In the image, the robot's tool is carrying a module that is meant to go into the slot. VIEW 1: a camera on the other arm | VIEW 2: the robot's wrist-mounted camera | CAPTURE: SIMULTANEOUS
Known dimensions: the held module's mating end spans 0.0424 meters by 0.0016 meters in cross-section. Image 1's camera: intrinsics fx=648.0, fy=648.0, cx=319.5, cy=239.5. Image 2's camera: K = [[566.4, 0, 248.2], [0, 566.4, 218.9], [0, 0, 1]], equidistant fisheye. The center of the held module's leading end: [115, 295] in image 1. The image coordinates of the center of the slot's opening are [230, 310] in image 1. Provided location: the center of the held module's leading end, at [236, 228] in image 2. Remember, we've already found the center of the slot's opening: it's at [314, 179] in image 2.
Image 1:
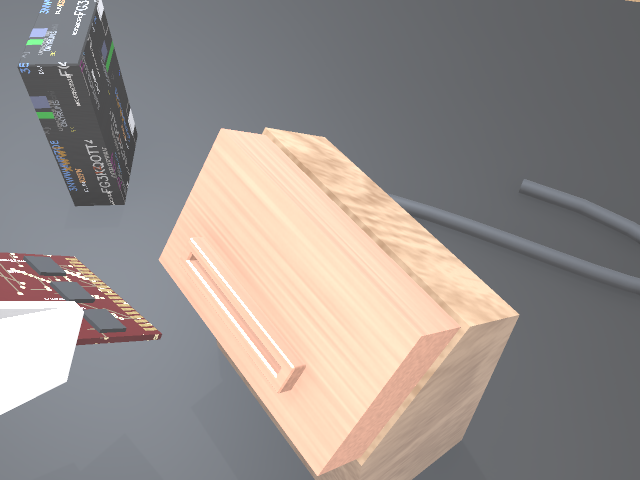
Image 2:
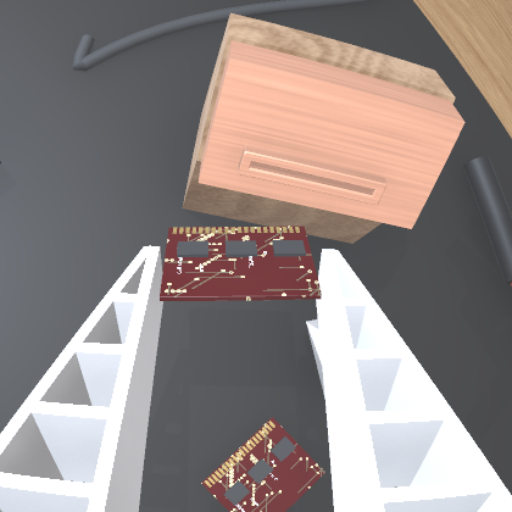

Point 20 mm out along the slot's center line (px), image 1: [166, 319]
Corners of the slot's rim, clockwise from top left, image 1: [190, 254], [280, 368], [275, 375], [187, 260]
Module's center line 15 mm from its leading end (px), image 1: [64, 295]
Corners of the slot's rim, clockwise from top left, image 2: [252, 162], [374, 190], [372, 196], [250, 168]
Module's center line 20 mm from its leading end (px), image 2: [239, 264]
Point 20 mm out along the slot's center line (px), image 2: [320, 215]
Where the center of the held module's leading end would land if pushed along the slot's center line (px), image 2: [237, 197]
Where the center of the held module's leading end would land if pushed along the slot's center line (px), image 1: [169, 290]

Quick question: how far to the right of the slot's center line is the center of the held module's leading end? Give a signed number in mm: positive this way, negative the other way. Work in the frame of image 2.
-25.9

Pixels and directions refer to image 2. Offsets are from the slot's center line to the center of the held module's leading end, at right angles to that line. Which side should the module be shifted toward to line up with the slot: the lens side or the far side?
the lens side

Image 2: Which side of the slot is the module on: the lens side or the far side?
the far side

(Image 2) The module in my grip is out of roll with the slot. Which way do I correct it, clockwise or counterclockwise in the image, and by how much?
Clockwise, by 13°.

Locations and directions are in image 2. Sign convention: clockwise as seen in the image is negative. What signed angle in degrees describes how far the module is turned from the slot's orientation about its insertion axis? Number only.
13

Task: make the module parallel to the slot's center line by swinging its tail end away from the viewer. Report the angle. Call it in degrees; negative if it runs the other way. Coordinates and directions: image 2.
6

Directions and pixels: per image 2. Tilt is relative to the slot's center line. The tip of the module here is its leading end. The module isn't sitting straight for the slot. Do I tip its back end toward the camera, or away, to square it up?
Away

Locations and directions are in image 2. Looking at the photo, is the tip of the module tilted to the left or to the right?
To the left.

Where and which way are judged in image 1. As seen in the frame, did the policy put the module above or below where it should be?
Above

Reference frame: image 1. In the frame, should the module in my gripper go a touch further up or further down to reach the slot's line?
down
